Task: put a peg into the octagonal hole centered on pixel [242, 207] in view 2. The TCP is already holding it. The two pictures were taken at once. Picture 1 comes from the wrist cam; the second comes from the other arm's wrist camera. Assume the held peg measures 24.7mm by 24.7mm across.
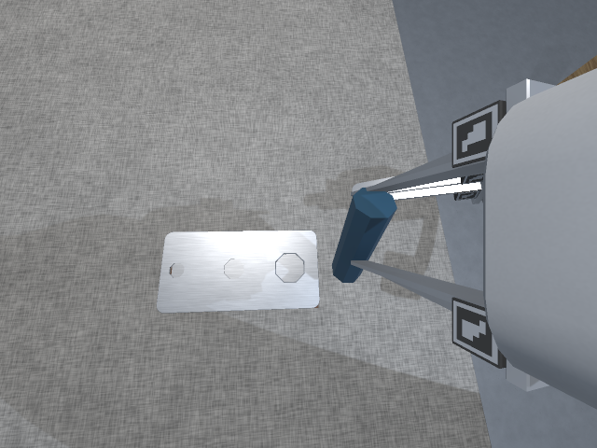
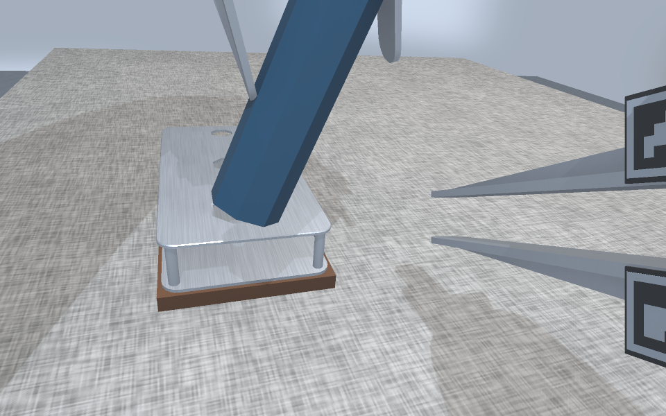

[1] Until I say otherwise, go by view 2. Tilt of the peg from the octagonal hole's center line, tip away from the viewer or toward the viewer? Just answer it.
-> toward

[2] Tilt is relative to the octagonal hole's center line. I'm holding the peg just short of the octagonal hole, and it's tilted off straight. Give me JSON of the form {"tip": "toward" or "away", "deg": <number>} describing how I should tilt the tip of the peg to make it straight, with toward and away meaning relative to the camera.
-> {"tip": "away", "deg": 4}

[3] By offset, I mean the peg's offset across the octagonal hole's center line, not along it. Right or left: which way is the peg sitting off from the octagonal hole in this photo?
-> right

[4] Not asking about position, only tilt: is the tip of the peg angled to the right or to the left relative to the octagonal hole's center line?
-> left

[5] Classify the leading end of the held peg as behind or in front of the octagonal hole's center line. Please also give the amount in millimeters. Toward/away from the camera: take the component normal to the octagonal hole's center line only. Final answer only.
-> 50 mm in front

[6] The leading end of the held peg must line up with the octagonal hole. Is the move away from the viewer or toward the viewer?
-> away
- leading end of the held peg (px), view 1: (346,269)
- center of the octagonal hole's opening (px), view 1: (289,267)
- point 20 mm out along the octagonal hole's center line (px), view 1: (290,265)
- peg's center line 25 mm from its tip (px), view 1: (351,255)
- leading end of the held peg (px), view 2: (245,206)
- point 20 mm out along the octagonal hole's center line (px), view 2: (242,170)
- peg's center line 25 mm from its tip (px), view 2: (271,145)
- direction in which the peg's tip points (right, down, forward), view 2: [-0.43, 0.85, 0.31]
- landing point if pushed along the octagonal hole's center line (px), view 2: (245,268)
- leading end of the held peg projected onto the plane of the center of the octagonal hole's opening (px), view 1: (339,271)
